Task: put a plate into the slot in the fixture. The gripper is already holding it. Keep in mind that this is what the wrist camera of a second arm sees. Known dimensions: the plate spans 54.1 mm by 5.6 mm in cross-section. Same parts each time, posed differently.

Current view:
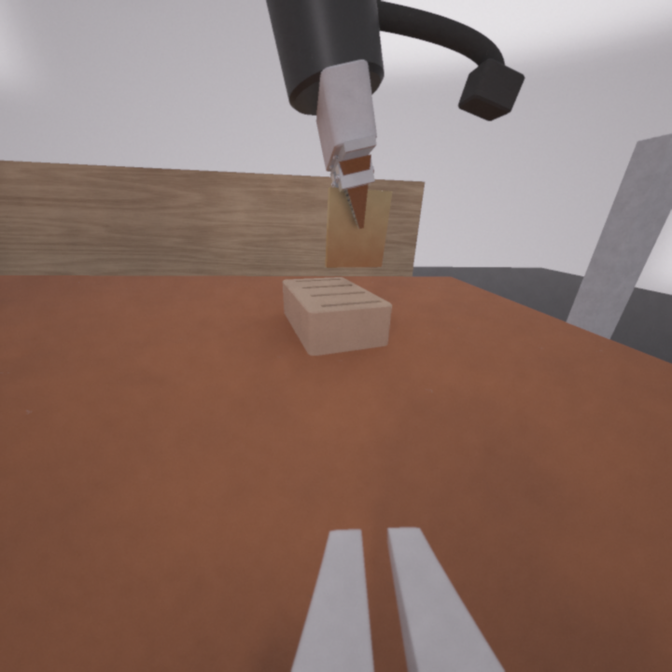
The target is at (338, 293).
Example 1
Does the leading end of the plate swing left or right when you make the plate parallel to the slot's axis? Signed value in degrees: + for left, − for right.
-2

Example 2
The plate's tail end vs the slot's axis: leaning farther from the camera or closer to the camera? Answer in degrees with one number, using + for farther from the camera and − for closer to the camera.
-6

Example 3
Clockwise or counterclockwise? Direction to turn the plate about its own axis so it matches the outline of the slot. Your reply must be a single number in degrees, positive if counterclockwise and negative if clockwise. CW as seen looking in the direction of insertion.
4
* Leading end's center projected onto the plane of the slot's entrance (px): (352, 293)
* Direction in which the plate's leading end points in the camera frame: [-0.06, 0.87, 0.49]
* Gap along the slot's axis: 25 mm

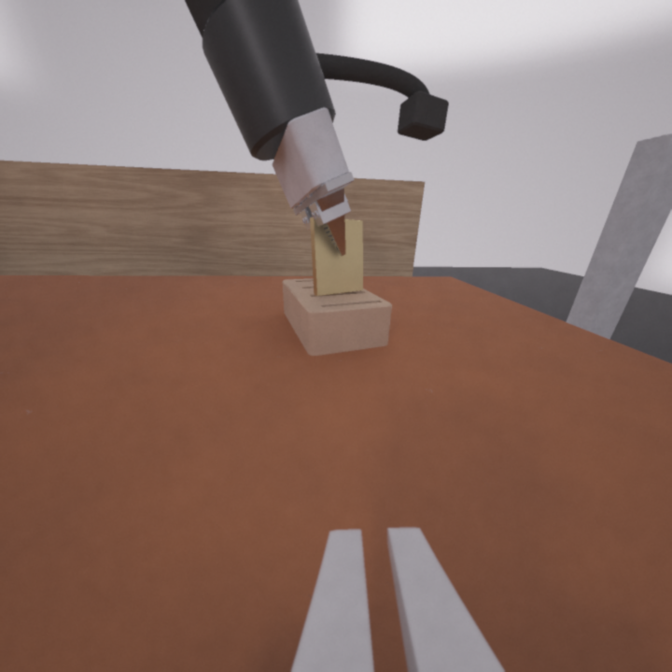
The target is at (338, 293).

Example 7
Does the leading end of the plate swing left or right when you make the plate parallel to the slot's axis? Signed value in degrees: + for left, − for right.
3

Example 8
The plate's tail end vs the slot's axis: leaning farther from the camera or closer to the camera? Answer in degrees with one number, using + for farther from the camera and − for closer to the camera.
7

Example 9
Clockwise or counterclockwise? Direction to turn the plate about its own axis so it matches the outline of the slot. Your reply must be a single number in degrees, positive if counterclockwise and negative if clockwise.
-18
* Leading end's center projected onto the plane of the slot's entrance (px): (339, 295)
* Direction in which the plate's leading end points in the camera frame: [0.03, 0.96, 0.29]
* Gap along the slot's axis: 2 mm

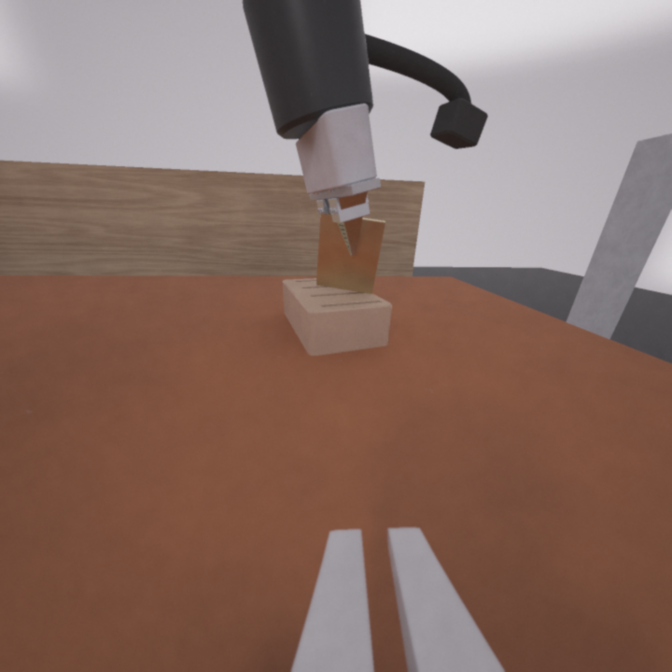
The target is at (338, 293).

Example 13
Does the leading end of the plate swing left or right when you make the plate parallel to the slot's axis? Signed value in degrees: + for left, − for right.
-4

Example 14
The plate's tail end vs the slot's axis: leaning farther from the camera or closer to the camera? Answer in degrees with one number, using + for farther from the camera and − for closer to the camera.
-9

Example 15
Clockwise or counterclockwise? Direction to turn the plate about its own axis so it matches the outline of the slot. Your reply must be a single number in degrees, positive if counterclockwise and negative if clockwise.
29
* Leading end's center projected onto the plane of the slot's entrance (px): (344, 293)
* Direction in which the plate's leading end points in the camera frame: [-0.10, 0.83, 0.55]
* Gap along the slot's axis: 5 mm

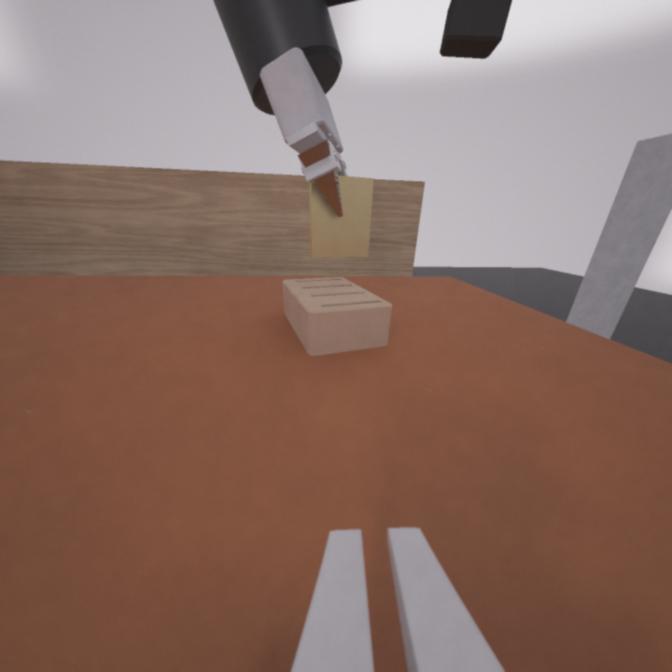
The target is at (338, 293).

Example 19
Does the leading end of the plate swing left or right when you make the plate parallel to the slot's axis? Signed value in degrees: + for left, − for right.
0

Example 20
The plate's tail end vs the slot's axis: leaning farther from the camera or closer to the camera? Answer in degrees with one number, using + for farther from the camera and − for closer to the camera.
0

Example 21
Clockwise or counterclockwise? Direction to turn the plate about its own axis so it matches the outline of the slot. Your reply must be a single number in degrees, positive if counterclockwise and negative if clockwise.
0
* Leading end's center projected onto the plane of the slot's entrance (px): (338, 293)
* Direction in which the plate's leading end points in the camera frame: [-0.03, 0.91, 0.41]
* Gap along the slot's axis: 34 mm

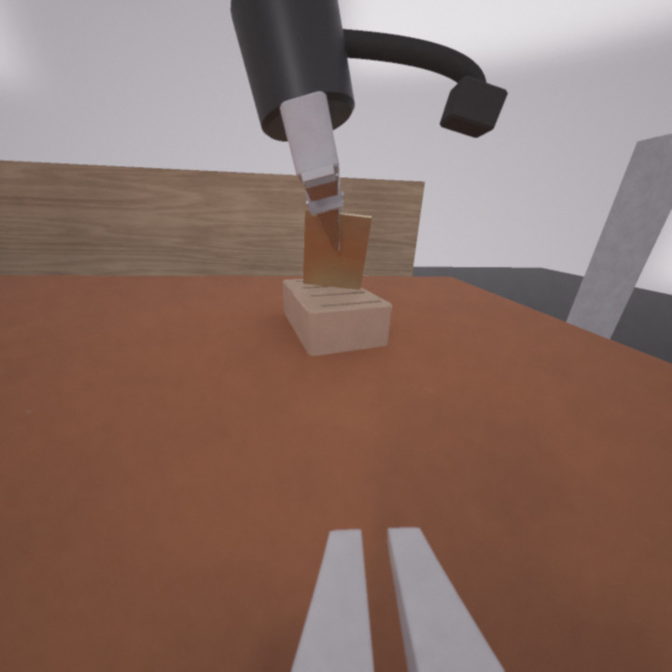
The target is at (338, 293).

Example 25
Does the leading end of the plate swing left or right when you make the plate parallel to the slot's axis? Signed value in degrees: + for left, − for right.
-4

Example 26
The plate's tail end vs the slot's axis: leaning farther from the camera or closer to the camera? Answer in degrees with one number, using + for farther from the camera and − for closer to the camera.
-11

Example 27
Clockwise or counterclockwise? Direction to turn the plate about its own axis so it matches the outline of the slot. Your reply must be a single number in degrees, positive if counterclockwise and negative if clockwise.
22
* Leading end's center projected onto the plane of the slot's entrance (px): (331, 293)
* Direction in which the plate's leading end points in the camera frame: [-0.10, 0.81, 0.57]
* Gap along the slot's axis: 8 mm

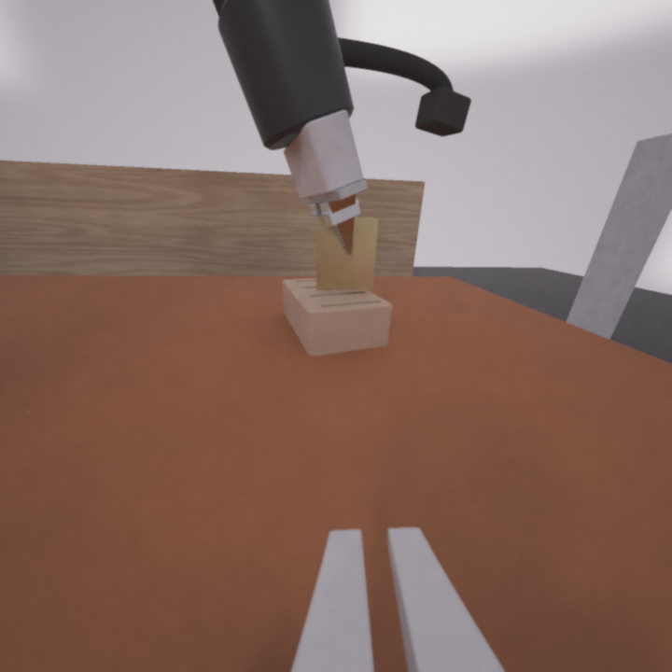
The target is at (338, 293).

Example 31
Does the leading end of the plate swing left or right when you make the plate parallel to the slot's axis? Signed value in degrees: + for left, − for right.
0

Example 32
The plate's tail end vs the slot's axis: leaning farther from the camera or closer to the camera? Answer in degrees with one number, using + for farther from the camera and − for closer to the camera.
0

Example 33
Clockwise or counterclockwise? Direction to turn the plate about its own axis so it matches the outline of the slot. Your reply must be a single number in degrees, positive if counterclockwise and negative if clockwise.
15
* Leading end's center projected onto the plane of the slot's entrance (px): (344, 293)
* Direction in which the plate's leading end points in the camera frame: [-0.03, 0.91, 0.41]
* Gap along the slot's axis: 4 mm

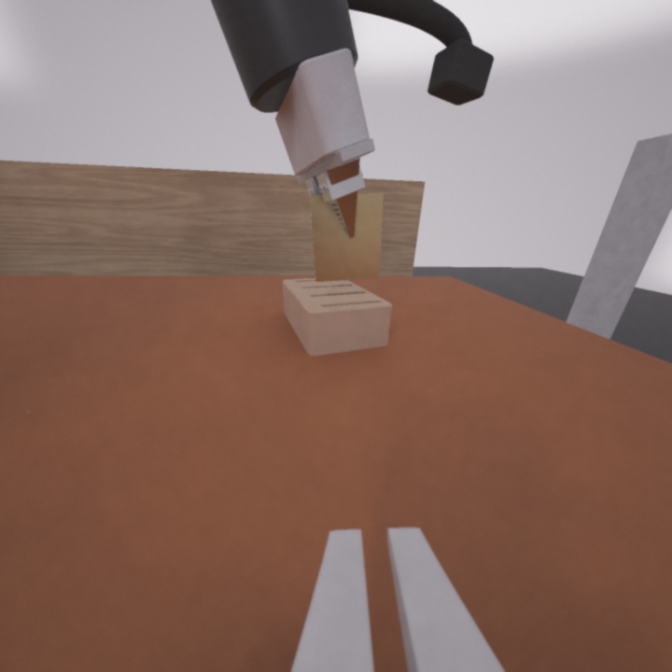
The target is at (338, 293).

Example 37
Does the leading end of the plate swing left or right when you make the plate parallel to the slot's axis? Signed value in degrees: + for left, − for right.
3

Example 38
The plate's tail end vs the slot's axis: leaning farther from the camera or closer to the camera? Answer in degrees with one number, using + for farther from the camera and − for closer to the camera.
-4

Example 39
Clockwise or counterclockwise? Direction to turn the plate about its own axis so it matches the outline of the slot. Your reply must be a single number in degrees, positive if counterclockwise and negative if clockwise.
13
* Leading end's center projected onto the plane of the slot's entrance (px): (346, 301)
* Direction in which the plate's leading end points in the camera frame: [0.03, 0.89, 0.46]
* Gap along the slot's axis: 19 mm

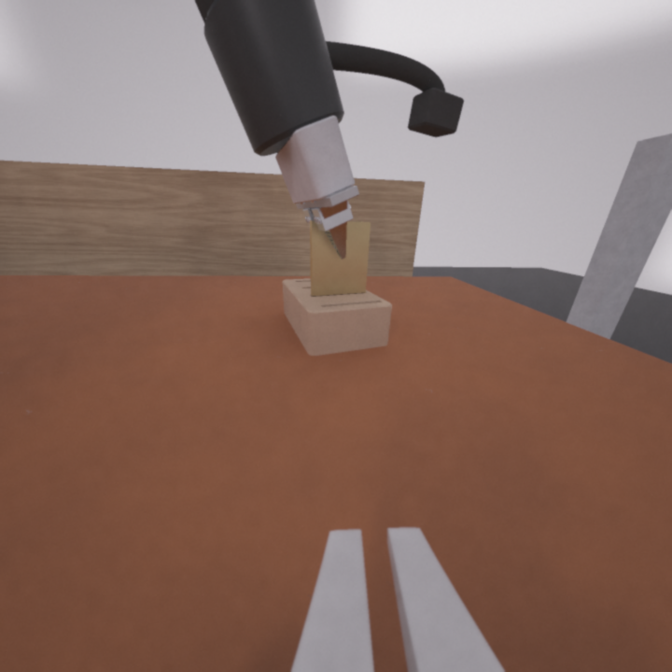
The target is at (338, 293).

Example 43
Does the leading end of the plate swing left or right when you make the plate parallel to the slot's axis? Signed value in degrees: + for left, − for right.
0

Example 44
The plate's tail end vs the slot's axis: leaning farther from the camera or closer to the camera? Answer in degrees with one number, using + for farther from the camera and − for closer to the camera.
0

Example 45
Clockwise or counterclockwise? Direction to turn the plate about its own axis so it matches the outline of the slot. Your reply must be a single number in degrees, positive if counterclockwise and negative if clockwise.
0
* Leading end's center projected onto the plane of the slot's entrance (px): (338, 293)
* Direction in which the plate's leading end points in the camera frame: [-0.03, 0.91, 0.41]
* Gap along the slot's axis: 0 mm
